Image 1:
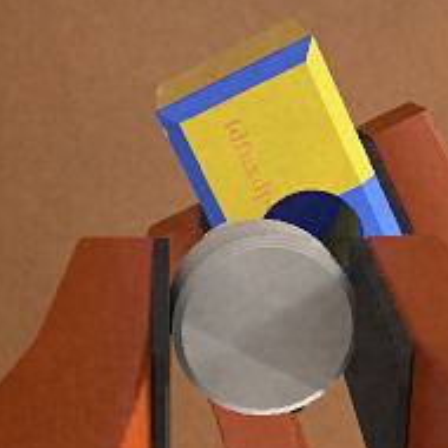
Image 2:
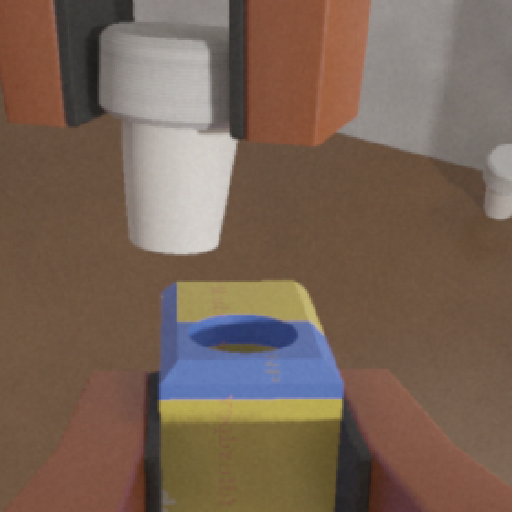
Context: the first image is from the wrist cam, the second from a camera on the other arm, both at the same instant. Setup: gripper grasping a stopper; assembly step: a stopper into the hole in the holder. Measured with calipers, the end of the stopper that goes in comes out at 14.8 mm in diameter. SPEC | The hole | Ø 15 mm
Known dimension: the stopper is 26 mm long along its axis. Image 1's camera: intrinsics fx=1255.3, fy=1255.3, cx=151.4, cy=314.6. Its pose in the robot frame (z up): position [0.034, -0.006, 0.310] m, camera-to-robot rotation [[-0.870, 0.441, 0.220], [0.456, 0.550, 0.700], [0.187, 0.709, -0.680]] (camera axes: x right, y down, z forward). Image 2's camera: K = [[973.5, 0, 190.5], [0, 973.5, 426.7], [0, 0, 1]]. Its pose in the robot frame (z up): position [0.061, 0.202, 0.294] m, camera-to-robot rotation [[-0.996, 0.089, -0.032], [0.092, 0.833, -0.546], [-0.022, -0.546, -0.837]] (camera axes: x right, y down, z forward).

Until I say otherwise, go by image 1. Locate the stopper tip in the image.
(238, 265)
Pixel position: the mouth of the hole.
(310, 243)
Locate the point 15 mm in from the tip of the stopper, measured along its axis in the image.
(253, 299)
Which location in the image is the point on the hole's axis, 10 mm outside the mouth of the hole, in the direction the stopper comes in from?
(318, 262)
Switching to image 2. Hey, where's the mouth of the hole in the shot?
(243, 332)
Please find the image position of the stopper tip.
(173, 239)
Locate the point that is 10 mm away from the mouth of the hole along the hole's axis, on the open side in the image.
(244, 261)
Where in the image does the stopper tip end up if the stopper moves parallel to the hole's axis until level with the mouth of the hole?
(174, 321)
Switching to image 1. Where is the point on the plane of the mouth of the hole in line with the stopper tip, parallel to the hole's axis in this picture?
(234, 242)
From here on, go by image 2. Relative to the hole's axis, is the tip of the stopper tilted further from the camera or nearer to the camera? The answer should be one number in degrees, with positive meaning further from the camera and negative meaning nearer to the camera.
+2
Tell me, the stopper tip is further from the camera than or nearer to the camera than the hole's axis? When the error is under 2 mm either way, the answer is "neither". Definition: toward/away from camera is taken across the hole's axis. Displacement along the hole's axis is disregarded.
further
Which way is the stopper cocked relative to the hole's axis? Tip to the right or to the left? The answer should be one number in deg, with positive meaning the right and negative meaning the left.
-3
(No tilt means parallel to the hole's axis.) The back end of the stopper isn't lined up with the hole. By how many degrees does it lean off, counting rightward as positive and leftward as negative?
+3°
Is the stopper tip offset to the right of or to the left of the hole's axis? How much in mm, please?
10 mm left
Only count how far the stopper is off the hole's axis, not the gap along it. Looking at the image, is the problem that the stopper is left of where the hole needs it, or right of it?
It's left of it.
